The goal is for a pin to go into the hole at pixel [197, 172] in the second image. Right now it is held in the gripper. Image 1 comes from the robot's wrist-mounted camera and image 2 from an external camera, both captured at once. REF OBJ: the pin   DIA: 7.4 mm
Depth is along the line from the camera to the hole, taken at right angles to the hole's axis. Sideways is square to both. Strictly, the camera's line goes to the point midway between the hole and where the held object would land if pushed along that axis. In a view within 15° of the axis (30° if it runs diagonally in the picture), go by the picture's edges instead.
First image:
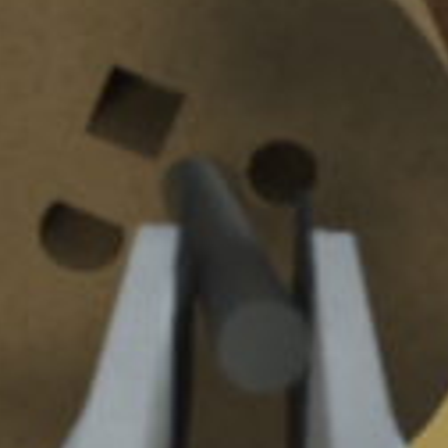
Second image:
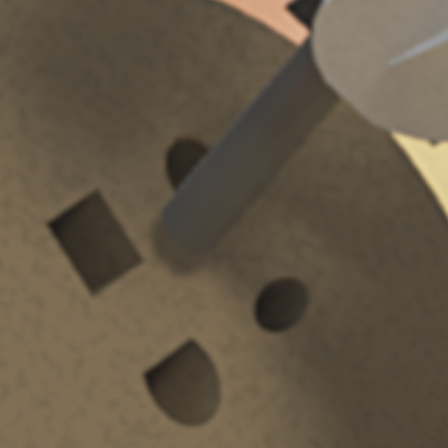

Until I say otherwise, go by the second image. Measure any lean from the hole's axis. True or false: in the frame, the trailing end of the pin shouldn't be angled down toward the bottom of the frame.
False
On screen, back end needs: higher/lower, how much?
Lower, 15°
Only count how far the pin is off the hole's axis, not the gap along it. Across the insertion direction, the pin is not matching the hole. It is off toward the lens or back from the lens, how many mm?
Toward the lens, 10 mm.
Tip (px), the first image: (191, 188)
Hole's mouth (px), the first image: (281, 175)
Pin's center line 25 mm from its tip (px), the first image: (217, 244)
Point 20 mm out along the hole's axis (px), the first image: (283, 253)
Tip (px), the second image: (190, 225)
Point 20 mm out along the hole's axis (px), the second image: (310, 105)
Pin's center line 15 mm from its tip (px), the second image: (260, 144)
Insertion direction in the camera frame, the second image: [-0.65, 0.38, 0.66]
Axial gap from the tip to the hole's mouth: 4 mm
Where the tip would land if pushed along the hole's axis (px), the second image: (166, 239)
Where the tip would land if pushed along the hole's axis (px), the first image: (193, 173)
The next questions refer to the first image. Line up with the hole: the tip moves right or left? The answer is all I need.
Right
